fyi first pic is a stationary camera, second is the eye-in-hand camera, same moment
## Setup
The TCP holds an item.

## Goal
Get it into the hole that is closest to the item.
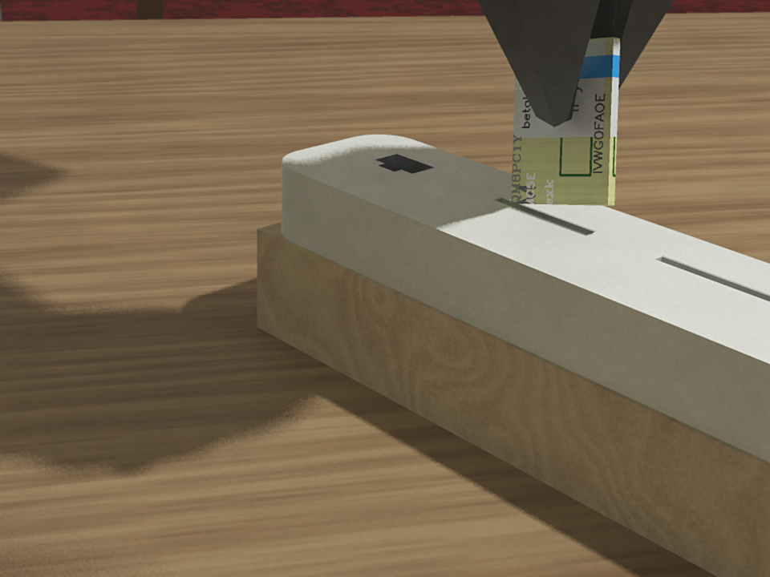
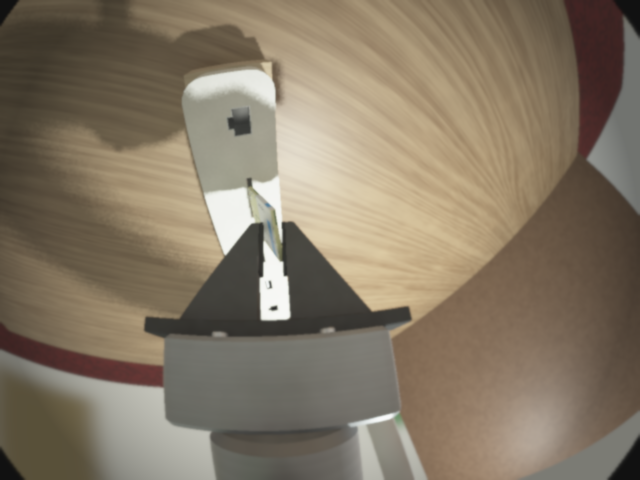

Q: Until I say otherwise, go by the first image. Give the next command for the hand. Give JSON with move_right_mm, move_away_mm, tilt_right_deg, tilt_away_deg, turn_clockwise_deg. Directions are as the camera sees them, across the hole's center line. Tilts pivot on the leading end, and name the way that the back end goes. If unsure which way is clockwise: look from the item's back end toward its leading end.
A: {"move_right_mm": -3.3, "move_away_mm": 2.5, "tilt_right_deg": 4, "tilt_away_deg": -20, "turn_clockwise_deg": 0}
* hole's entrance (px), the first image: x=543, y=214
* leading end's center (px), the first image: x=561, y=204
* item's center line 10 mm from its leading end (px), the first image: x=562, y=154
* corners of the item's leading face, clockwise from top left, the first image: x=511, y=203, x=517, y=203, x=614, y=206, x=607, y=205
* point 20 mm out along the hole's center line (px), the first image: x=552, y=119
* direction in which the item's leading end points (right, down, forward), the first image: [-0.02, 1.00, 0.07]
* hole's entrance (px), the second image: x=252, y=198
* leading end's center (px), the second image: x=254, y=209
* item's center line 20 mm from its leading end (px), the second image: x=267, y=225
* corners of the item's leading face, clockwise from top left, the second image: x=247, y=187, x=251, y=186, x=260, y=229, x=256, y=230
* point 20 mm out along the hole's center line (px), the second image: x=256, y=225
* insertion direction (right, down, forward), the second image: [-0.29, -0.70, 0.65]
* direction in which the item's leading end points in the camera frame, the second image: [-0.50, -0.44, 0.74]
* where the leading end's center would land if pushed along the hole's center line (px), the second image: x=253, y=205
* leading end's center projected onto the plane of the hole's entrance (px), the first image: x=559, y=220
